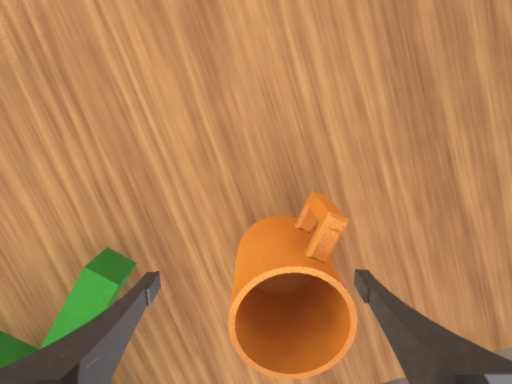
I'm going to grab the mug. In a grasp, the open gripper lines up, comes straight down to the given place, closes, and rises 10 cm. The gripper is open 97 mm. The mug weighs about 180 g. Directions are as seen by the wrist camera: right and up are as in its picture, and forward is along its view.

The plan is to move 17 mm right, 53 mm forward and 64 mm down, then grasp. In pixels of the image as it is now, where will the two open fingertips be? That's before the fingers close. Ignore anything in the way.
(209, 351) and (353, 349)

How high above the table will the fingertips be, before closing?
51 mm

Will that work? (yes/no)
no

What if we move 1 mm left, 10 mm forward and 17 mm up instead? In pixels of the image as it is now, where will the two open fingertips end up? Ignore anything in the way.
(164, 241) and (346, 239)

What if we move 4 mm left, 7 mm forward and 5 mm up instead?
(157, 266) and (342, 263)
